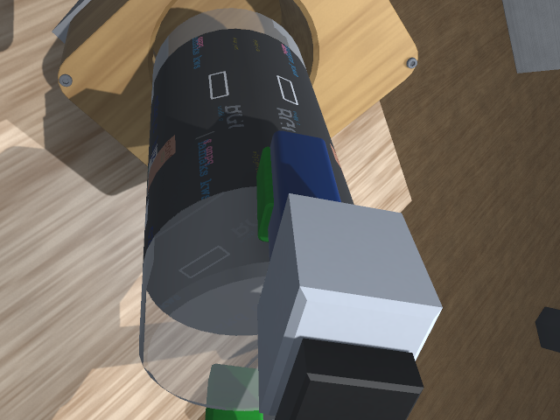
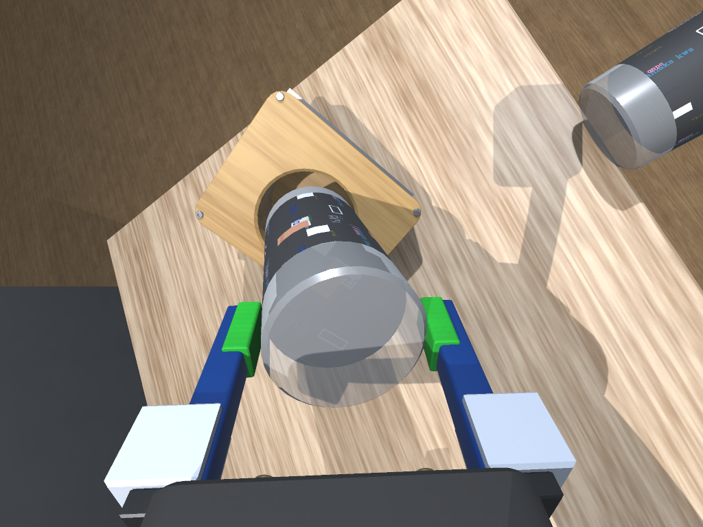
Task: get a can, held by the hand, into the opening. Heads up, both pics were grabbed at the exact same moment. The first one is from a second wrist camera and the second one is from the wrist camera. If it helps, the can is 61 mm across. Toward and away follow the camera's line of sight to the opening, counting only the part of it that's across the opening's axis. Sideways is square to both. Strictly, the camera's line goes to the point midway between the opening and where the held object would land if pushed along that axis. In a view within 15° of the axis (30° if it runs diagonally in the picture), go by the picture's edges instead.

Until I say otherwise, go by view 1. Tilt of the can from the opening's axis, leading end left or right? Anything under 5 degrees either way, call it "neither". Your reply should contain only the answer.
right
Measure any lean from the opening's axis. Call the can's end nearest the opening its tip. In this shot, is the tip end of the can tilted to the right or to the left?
It's tilted to the right.
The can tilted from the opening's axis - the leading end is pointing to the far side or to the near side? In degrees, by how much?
5.7 degrees to the near side
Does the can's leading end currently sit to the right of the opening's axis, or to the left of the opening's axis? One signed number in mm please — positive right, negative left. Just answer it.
-5
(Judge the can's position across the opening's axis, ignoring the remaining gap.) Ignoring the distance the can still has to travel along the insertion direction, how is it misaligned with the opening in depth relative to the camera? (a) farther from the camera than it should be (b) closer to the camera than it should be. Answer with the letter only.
a
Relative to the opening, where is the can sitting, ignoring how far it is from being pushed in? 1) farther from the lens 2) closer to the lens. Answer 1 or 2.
1
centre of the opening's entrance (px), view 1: (236, 63)
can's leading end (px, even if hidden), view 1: (229, 79)
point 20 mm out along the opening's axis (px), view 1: (245, 81)
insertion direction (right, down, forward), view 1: [-0.23, -0.56, 0.80]
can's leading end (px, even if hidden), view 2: (311, 230)
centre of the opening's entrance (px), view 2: (306, 222)
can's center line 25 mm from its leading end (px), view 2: (316, 244)
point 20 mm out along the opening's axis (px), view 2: (304, 229)
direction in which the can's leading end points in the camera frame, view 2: [-0.20, -0.40, 0.89]
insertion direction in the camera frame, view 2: [-0.04, -0.35, 0.93]
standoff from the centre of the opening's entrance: 9 mm
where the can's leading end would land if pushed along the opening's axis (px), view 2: (312, 227)
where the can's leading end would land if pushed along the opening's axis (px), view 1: (226, 71)
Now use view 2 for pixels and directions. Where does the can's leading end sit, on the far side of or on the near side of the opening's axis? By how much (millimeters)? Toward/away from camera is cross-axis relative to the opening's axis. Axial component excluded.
2 mm to the far side
